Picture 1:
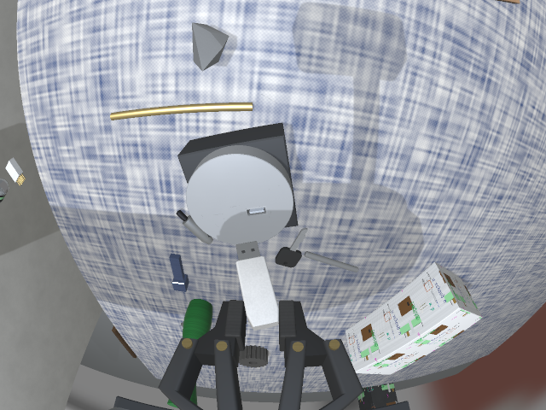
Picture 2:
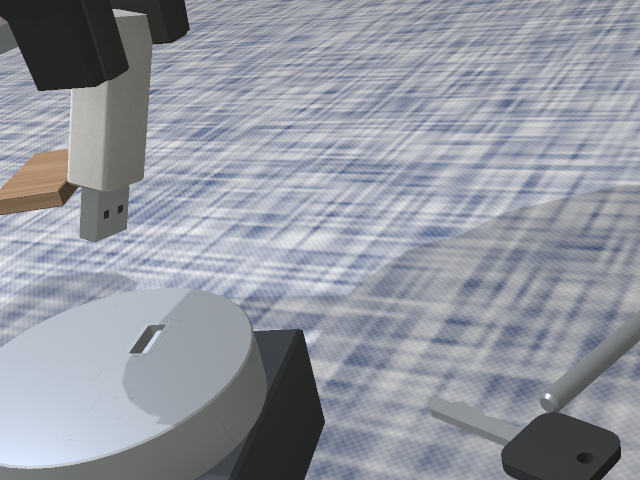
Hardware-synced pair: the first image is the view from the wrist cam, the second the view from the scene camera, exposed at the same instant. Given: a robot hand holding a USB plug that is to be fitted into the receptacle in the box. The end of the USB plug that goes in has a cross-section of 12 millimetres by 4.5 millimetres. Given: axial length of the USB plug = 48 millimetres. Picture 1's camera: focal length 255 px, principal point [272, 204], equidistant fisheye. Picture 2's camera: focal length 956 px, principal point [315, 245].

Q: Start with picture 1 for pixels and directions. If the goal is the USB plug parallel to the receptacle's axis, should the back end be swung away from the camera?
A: No

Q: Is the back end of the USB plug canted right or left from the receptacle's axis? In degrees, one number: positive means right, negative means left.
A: 16

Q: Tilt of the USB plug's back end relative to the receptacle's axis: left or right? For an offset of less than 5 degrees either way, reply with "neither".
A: Right

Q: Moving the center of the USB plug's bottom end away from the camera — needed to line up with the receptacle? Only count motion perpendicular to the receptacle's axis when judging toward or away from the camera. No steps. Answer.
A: No

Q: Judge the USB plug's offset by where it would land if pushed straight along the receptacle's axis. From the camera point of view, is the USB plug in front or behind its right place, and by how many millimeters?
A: Behind, 1.6 mm

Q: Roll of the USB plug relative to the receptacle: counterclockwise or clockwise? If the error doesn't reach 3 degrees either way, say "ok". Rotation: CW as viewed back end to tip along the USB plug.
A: Clockwise

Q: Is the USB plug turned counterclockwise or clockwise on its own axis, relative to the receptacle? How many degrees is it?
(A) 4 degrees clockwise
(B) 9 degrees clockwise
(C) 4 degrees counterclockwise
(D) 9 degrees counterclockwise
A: B

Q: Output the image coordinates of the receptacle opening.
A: [256, 211]

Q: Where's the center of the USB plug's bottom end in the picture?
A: [246, 244]

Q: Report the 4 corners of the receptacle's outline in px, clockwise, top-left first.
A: [246, 209], [265, 207], [266, 213], [248, 215]

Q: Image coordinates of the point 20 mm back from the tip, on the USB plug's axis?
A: [253, 275]

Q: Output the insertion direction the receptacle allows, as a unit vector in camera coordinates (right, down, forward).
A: [0.00, -0.56, 0.83]

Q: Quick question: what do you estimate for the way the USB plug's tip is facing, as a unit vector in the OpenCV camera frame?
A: [-0.24, -0.72, 0.64]

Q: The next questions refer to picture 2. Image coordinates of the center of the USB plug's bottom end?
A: [103, 233]

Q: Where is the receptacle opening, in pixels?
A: [147, 338]

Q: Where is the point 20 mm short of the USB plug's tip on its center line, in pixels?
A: [108, 146]

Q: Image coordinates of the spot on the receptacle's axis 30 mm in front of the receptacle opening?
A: [111, 227]

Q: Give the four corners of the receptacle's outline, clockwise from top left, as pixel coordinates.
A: [148, 325], [166, 324], [146, 353], [128, 353]

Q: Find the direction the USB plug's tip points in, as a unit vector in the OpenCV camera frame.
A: [-0.12, 0.94, 0.32]

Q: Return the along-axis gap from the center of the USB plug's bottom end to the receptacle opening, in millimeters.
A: 30.7

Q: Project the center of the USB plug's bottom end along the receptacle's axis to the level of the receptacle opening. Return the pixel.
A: [141, 349]

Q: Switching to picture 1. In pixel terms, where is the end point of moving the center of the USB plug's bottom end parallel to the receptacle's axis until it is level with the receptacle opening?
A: [250, 212]

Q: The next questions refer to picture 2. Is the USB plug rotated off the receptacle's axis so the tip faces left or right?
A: Left

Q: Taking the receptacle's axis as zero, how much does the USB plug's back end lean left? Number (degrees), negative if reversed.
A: -20
